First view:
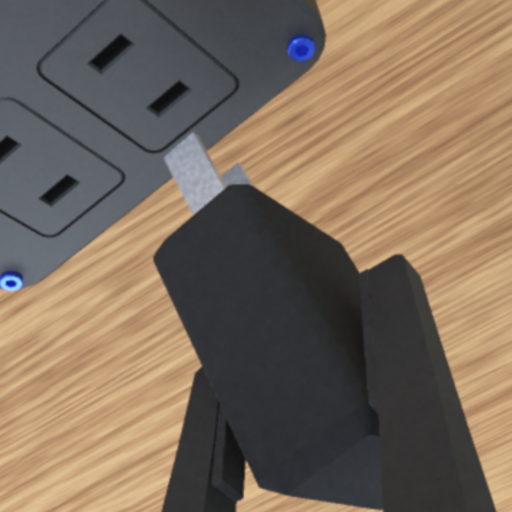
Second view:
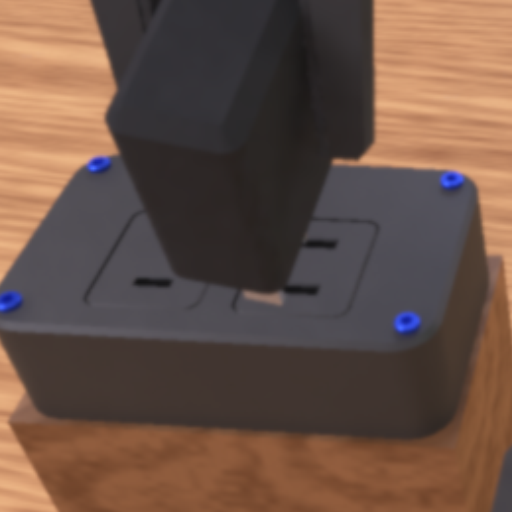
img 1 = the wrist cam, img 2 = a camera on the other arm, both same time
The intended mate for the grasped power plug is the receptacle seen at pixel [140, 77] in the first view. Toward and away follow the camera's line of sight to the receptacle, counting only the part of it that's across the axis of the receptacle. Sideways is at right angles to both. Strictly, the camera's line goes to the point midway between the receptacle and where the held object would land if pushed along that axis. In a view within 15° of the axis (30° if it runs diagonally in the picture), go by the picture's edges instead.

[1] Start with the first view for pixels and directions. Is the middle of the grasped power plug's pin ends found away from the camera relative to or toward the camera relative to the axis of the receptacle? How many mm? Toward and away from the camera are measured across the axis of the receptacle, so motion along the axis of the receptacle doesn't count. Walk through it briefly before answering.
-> The first view: tip at [203, 160], receptacle at [140, 77]
The second view: tip at [277, 267], receptacle at [307, 265]
Let g be the gap along the axis, d the offset away from the first view's camera, and s the offset to the right in the first view
s ≈ 8.6 mm
In the first view it looks 13.6 mm out along the axis: 0.58 g + 0.81 d - 0.04 s = 13.6
In the second view it looks 0.8 mm out along the axis: 0.76 g - 0.26 d - 0.59 s = 0.8
Solving: g = 10.9 mm, d = 9.4 mm
Answer: Away, 9.4 mm

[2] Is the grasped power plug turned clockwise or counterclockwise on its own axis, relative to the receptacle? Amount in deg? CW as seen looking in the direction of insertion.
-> Clockwise, 4°

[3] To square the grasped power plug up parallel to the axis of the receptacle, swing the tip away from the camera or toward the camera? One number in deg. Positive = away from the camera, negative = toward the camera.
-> 7
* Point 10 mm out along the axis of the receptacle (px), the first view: [143, 115]
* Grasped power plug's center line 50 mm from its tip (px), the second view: [221, 81]
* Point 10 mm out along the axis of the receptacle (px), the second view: [296, 224]
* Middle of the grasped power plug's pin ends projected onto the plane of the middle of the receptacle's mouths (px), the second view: [290, 312]
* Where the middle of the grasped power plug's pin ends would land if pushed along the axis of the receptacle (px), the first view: [197, 118]

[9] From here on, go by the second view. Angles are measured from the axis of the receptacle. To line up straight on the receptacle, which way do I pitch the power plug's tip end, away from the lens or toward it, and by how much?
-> Toward the lens, 18°
